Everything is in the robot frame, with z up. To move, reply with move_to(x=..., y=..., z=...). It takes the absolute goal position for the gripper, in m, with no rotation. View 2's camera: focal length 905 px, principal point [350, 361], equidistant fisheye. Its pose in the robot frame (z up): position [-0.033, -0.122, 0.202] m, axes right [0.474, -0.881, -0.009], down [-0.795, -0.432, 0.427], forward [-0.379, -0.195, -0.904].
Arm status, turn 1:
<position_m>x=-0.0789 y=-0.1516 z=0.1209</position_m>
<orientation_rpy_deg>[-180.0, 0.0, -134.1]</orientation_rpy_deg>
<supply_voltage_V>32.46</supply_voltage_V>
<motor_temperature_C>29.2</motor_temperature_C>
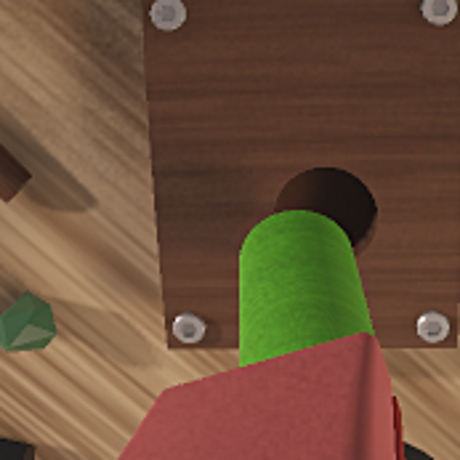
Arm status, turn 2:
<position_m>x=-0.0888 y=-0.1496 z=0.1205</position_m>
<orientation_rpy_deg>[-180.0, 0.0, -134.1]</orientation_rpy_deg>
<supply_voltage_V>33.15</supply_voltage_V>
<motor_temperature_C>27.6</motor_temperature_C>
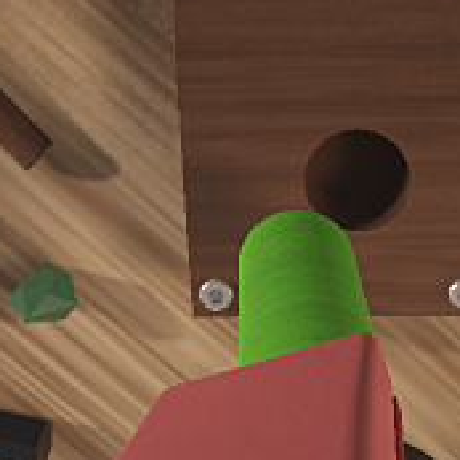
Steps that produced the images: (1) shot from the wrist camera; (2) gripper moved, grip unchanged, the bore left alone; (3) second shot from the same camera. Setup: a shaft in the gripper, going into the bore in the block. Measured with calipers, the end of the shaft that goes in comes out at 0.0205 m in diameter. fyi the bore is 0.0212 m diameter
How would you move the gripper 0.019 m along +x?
move_to(x=-0.0698, y=-0.1496, z=0.1205)

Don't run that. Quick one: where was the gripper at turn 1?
x=-0.0789 y=-0.1516 z=0.1209
